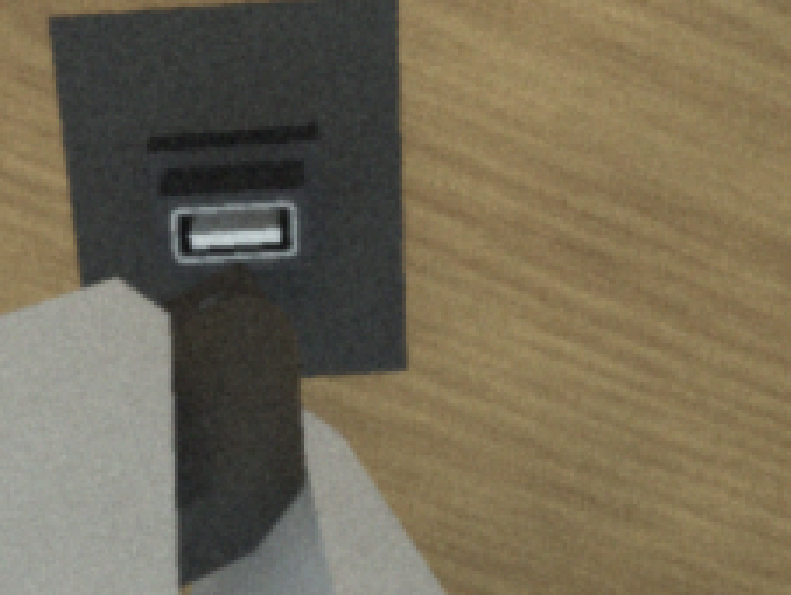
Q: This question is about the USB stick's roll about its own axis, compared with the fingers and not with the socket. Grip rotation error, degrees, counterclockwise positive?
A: -21.3°

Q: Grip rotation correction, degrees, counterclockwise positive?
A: +21.3°

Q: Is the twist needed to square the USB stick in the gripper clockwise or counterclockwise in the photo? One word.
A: counterclockwise

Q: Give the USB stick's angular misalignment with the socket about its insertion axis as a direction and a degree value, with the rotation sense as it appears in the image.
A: anticlockwise 26.7 deg

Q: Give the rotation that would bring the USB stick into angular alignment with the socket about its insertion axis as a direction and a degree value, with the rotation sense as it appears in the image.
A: clockwise 26.7 deg

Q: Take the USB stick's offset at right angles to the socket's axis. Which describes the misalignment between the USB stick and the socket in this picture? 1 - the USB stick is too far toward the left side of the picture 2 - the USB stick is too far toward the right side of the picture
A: 1

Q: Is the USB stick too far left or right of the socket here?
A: left

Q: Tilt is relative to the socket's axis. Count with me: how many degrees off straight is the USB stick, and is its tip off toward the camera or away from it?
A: 5.3 degrees, toward the camera.

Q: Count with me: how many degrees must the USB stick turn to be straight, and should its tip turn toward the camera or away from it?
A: 5.3 degrees, away from the camera.

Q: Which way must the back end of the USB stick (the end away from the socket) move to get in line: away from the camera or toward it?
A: Toward it
